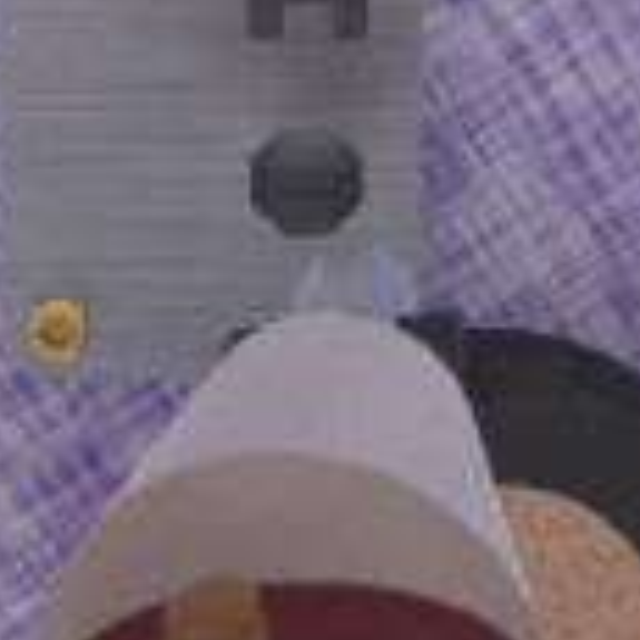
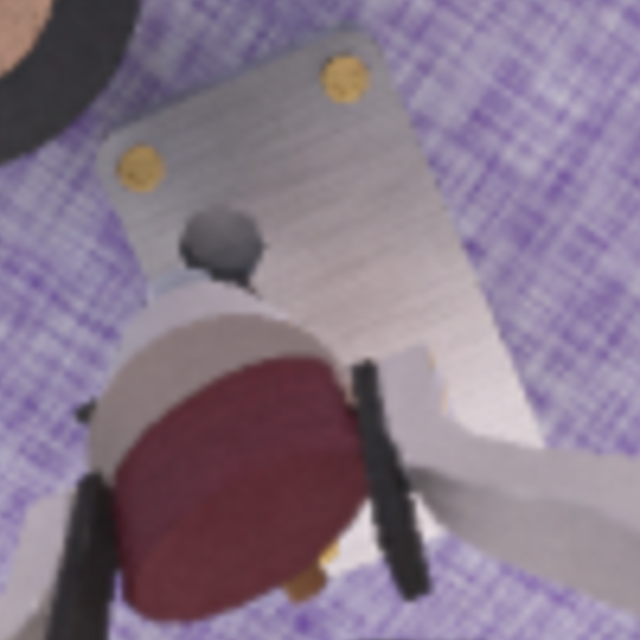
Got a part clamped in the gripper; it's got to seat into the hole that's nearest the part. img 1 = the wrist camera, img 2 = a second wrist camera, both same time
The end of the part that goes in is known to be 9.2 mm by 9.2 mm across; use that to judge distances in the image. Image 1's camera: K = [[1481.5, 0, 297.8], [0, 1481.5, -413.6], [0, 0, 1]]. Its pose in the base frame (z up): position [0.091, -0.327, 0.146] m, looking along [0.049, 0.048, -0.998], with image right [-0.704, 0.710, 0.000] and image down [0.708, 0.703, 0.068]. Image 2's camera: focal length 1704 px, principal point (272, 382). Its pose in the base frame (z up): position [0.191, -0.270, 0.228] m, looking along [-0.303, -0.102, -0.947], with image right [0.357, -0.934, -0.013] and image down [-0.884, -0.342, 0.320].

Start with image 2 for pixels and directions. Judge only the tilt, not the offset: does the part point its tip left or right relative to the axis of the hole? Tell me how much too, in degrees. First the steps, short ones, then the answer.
Tip at (183, 304)
50 mm back along its center line: (231, 467)
If it were straight, that would be at (149, 455)
The difference has a component of 81.1 px right
At about 10.93 px/mm, that's 81.1 / 10.93 = 7.4 mm
Its rear end leans asin(7.4 / 50) = 9° that way, so its tip points left
=> Left, 9°
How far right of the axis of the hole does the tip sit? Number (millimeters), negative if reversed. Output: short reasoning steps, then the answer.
Tip at (183, 304), hole at (221, 247)
Gap along the axis ≈ 20.7 mm
Pushed straight in, it lands at (193, 260)
Its miss has a component of 28.0 px left
Scale that way ≈ 7.67 px/mm
Offset = 28.0 / 7.67 = 3.7 mm
=> -3.7
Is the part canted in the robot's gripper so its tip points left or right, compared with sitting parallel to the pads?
Left
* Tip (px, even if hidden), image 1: (359, 300)
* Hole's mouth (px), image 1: (307, 180)
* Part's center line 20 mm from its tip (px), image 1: (334, 440)
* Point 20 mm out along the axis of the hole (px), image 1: (308, 297)
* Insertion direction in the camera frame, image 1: [0.00, -0.07, 1.00]
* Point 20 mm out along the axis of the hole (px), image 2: (214, 288)
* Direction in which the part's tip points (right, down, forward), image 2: [-0.14, -0.34, 0.93]
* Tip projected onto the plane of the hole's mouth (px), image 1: (350, 179)
